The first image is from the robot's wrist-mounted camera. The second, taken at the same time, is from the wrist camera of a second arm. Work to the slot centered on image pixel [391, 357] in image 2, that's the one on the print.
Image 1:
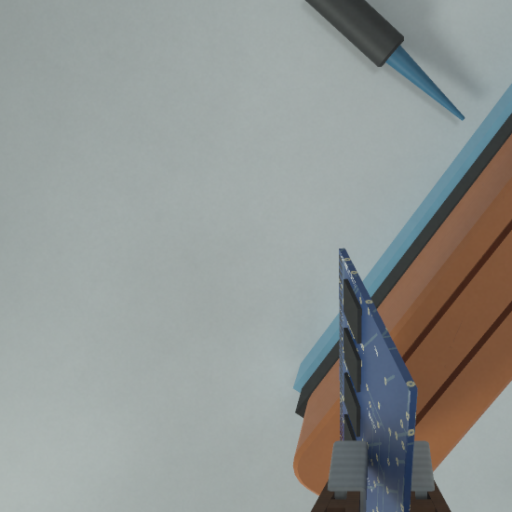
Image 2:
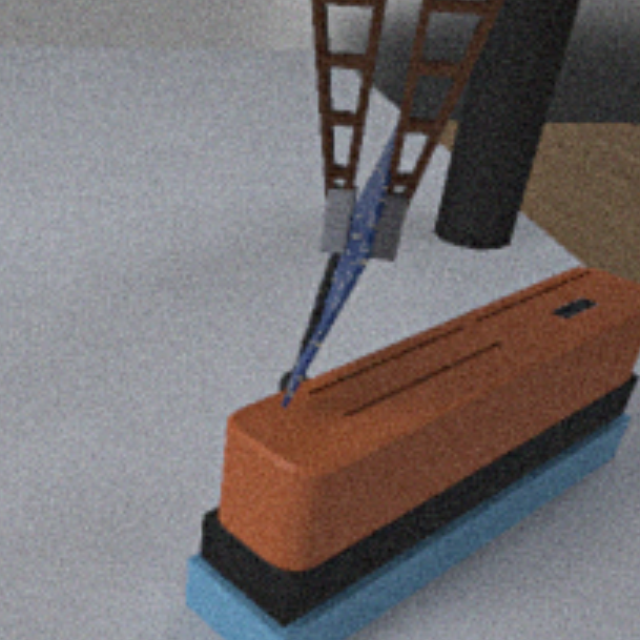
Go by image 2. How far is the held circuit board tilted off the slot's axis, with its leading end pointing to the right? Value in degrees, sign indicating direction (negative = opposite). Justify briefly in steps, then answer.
Leading end at [309, 326]
50 mm back along its center line: [377, 198]
If it were straight, that would be at [331, 172]
The difference has a component of 49.9 px to the right
At about 3.53 px/mm, that's 49.9 / 3.53 = 14.1 mm
Its tail end leans asin(14.1 / 50) = 16° that way, so its leading end points to the left
So: -16

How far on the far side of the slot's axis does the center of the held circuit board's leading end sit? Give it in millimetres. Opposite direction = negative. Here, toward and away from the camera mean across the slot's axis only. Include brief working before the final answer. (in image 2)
Image 2: leading end at [309, 326], slot at [391, 357]
Image 1: leading end at [342, 378], slot at [440, 313]
Let g be the gap along the axis, d the offset away from image 2's camera, and s the offset to the right in image 2
s ≈ -28.9 mm
In image 2 it looks 5.6 mm out along the axis: 0.89 g + 0.46 d + 0.03 s = 5.6
In image 1 it looks 12.0 mm out along the axis: 0.37 g - 0.91 d + 0.2 s = 12.0
Solving: g = 14.3 mm, d = -13.7 mm
So: -13.7

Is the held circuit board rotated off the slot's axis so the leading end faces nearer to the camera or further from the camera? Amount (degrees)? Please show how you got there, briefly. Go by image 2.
If it were straight, the held circuit board would be seen about 64° from end-on
It's seen about 53° from end-on
Its tail end leans 64 - 53 = 11° nearer to the camera, so its leading end points further from the camera
So: further, 11°

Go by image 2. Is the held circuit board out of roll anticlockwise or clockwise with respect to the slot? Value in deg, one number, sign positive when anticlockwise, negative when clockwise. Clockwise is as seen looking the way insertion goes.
36

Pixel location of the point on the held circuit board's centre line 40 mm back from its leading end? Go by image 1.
[381, 487]

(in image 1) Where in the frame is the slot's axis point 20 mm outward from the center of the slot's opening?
[447, 340]

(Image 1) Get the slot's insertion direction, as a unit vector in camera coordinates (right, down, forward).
[0.01, -0.26, 0.97]

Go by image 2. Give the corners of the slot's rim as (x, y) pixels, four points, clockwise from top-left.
[309, 391], [458, 326], [463, 328], [314, 394]

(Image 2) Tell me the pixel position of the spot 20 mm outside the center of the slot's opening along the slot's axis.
[403, 304]

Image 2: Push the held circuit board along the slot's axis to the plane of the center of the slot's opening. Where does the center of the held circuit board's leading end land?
[303, 363]

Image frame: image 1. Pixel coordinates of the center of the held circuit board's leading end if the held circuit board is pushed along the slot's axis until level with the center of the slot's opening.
[345, 356]

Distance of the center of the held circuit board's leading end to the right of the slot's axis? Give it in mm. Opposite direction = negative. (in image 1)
-29.0

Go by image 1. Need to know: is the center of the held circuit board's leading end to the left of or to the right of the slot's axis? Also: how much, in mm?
left, 29.0 mm

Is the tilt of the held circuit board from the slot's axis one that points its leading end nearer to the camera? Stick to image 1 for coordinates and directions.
yes

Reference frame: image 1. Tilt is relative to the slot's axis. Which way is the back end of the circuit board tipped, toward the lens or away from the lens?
Away from the lens

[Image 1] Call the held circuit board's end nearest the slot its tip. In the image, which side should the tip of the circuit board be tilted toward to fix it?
Right

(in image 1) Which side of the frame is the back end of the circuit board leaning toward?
Right
